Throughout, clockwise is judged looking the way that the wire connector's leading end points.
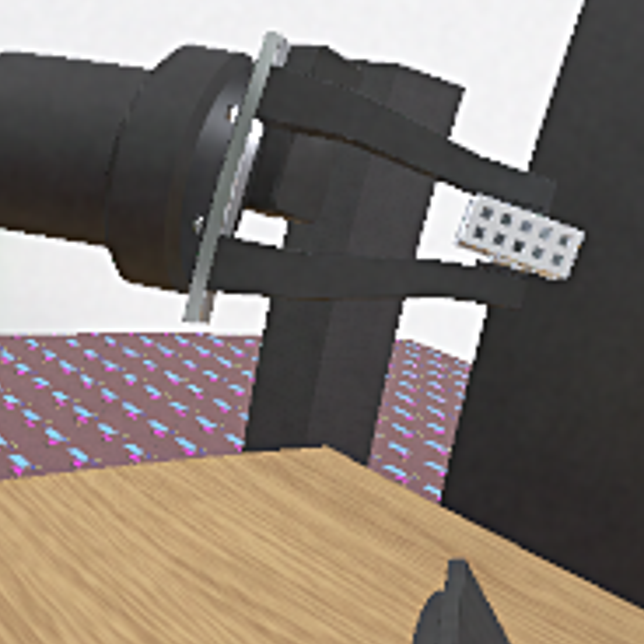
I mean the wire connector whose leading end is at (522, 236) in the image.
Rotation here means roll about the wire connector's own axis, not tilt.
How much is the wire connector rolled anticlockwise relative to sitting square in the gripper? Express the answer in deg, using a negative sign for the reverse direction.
4
